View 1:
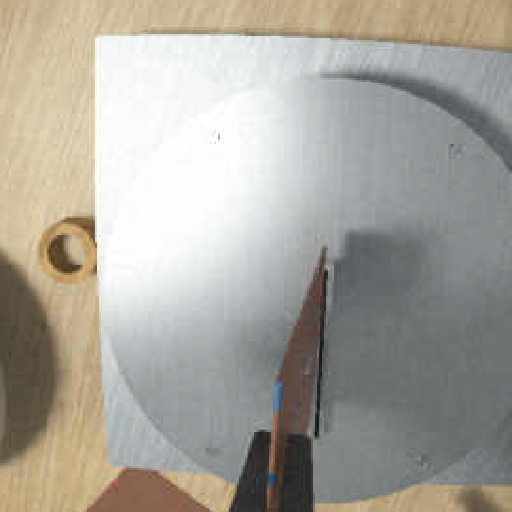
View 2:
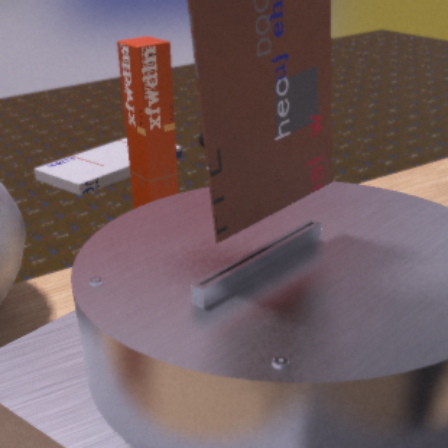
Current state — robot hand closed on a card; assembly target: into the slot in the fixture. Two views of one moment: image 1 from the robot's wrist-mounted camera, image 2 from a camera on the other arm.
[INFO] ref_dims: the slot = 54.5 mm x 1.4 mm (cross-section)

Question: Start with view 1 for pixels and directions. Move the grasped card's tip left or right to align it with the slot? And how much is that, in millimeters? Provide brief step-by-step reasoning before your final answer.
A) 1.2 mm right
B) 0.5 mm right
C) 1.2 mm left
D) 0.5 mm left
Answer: Tip at (316,337), slot at (320,357)
Gap along the axis ≈ 9.0 mm
Pushed straight in, it lands at (317,326)
Its miss has a component of 4.2 px left
Scale that way ≈ 3.36 px/mm
Offset = 4.2 / 3.36 = 1.2 mm
Answer: A
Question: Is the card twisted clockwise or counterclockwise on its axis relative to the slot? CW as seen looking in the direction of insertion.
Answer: clockwise
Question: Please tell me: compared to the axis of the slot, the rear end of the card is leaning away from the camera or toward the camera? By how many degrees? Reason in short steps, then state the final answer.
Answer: If it were straight, the card would be seen about 20° from end-on
It's seen about 23° from end-on
Its rear end leans 23 - 20 = 3° away from the camera, so its tip points toward the camera
Answer: away, 3 degrees
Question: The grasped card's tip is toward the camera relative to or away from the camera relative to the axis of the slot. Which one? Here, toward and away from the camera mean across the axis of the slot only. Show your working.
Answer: View 1: tip at (316,337), slot at (320,357)
View 2: tip at (277,211), slot at (261,251)
Let g be the gap along the axis, d the offset away from view 1's camera, and s the offset to the right in view 1
s ≈ -1.2 mm
In view 1 it looks -5.9 mm out along the axis: 0.37 g + 0.93 d + 0.01 s = -5.9
In view 2 it looks 11.9 mm out along the axis: 0.91 g - 0.34 d - 0.24 s = 11.9
Solving: g = 9.0 mm, d = -9.9 mm
Answer: toward
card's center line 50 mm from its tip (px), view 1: (294,421)
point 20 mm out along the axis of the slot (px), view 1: (320,385)
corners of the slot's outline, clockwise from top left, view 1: (323,273), (327,273), (318,435), (314,435)
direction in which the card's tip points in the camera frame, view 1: [0.13, -0.33, 0.93]
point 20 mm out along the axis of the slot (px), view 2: (262,185)
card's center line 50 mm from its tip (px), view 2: (267,22)
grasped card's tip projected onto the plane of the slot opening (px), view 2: (276,239)
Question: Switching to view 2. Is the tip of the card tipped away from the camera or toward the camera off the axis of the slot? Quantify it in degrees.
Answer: toward, 1 degree
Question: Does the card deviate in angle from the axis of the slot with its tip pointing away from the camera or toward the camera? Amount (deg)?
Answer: toward, 1 degree
